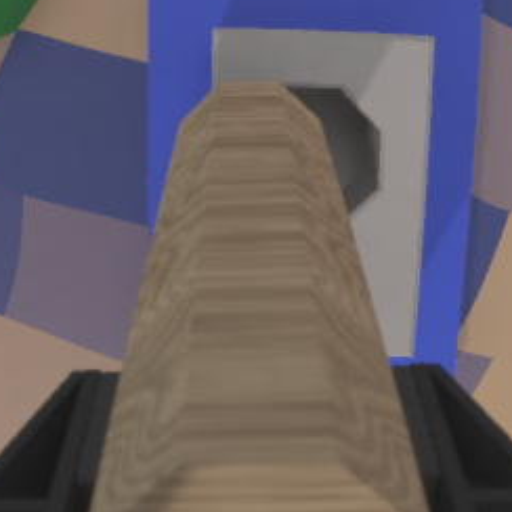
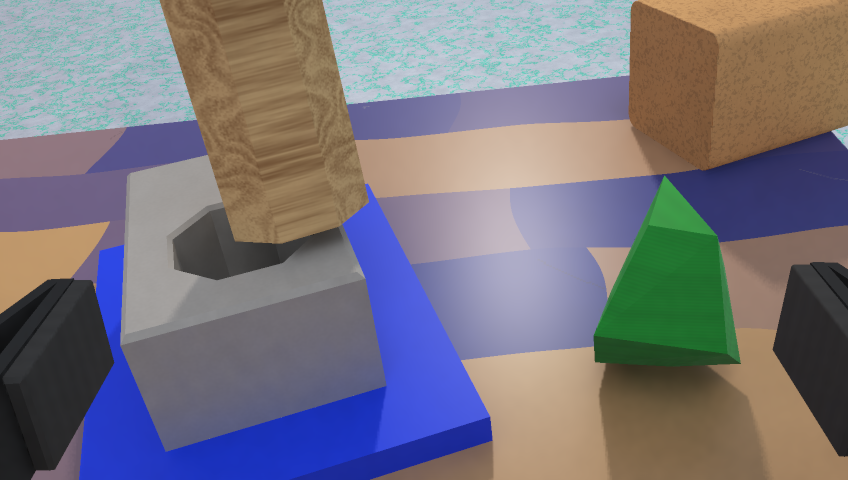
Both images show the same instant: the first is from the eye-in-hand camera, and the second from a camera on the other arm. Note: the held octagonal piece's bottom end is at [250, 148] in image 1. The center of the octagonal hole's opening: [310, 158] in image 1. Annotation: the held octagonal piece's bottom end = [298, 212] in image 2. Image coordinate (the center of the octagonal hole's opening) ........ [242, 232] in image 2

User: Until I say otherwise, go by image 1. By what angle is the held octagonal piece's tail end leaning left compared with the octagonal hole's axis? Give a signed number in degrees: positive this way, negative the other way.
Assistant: -1

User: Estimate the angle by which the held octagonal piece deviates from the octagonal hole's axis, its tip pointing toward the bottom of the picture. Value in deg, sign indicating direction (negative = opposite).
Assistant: -9

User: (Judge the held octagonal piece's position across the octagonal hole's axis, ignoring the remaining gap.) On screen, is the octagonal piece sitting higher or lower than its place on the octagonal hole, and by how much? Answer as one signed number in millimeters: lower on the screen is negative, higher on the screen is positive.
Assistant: +2 mm

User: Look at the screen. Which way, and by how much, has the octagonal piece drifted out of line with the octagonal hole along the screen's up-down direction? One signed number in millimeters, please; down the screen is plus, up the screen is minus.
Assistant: -2 mm
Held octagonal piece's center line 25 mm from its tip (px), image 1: [251, 188]
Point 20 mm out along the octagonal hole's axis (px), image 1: [315, 173]
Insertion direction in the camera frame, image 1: [0.02, -0.33, 0.94]
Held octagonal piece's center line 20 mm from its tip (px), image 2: [274, 124]
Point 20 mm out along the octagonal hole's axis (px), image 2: [218, 151]
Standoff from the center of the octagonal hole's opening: 3 mm
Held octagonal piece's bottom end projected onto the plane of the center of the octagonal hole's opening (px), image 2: [301, 222]
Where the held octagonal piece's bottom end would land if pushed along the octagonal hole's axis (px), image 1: [250, 147]

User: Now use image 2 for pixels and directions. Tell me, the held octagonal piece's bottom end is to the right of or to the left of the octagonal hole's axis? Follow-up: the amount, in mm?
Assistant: 13 mm right

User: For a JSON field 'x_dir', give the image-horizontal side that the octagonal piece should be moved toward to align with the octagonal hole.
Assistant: left
